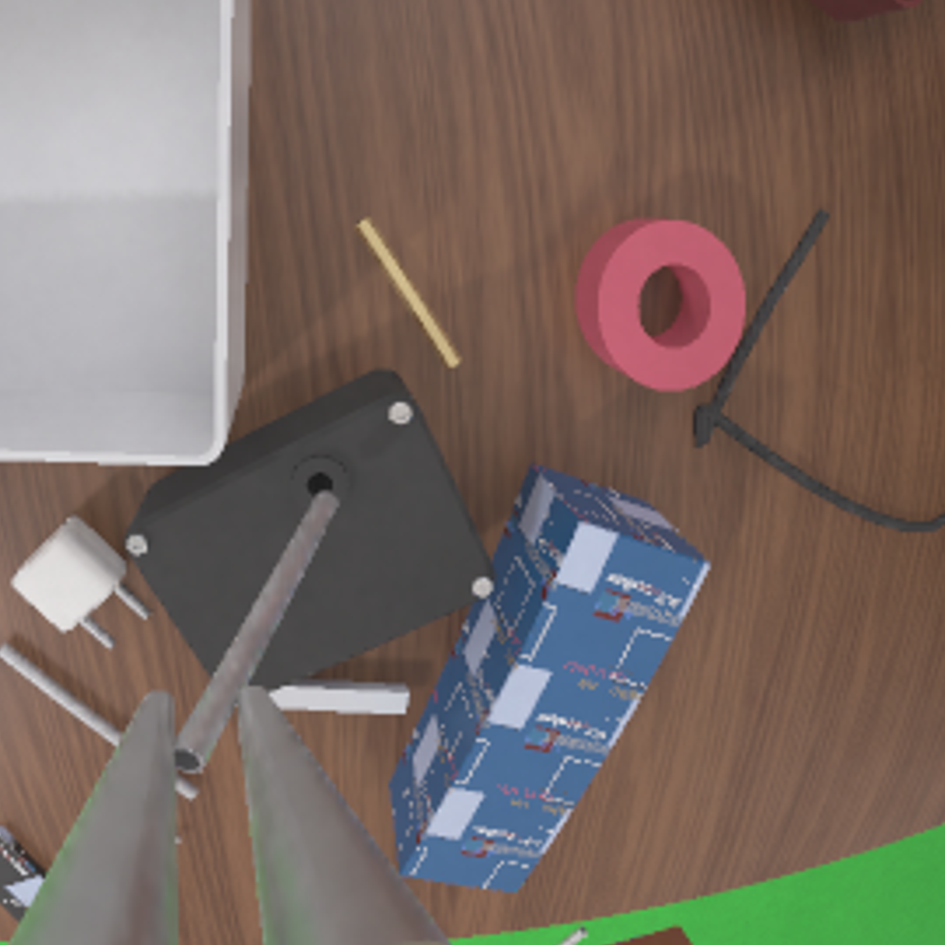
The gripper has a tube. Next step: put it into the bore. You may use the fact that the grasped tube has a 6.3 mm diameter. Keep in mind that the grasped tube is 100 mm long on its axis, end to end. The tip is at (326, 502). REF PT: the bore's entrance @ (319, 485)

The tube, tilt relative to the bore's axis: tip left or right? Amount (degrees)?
right, 15°
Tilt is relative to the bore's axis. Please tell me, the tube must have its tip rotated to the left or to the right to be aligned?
To the left.
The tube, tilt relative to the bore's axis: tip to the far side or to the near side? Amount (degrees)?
near side, 4°
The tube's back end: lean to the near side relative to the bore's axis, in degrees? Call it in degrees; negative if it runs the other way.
-4
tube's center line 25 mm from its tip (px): (302, 546)
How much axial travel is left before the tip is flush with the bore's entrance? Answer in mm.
Hard to tell from this far: roughly 6 to 30 mm. A closer look would help.
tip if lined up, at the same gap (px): (321, 498)
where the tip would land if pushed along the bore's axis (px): (324, 488)
